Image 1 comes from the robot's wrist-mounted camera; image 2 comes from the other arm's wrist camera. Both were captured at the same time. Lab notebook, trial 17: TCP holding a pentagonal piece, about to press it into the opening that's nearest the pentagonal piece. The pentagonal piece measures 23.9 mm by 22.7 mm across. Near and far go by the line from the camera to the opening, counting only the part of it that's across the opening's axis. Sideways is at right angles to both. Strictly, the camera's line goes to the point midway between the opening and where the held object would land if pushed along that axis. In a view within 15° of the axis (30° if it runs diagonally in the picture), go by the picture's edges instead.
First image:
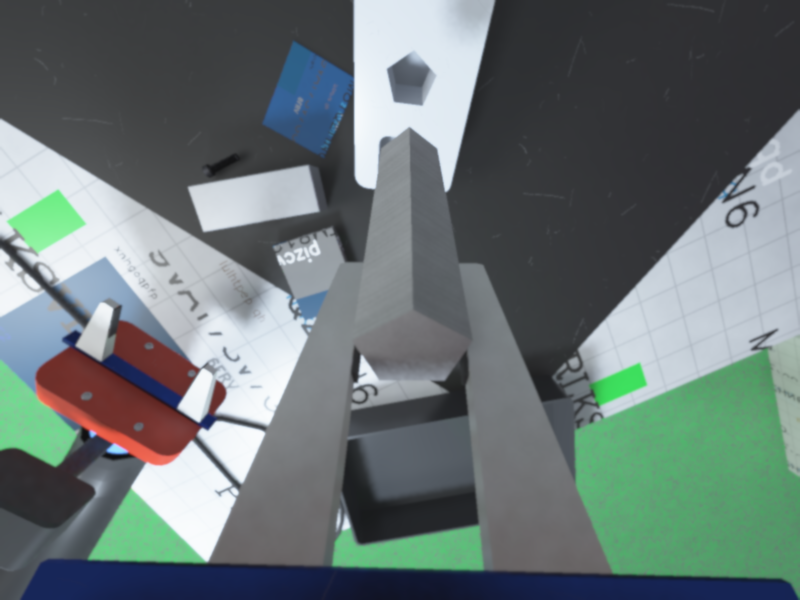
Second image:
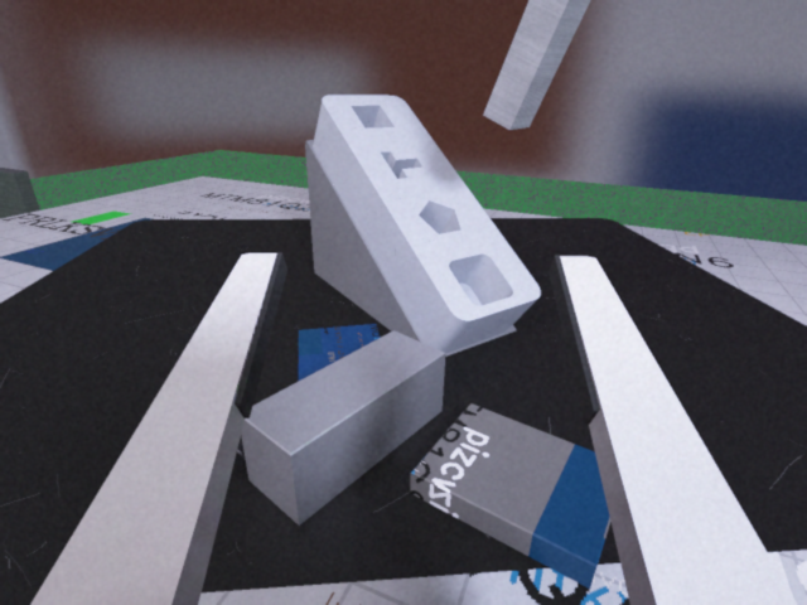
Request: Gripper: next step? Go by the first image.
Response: Tilt the pentagonal piece's back end 8° away from the viewer, pivoting on its tip. Turn it 7° clockwise, as seen from its back end. Shift the pentagonal piece 5.0 mm toward the viewer. Then slide it straight in.
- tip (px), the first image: (409, 157)
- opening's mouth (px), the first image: (410, 81)
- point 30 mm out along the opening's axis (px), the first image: (410, 103)
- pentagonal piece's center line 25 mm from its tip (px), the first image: (409, 183)
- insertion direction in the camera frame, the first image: [0.02, -0.78, 0.63]
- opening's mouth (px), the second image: (440, 217)
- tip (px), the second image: (505, 117)
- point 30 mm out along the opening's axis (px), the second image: (460, 180)
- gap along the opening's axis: 74.2 mm
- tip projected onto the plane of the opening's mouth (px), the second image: (445, 223)
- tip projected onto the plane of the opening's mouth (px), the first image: (410, 91)
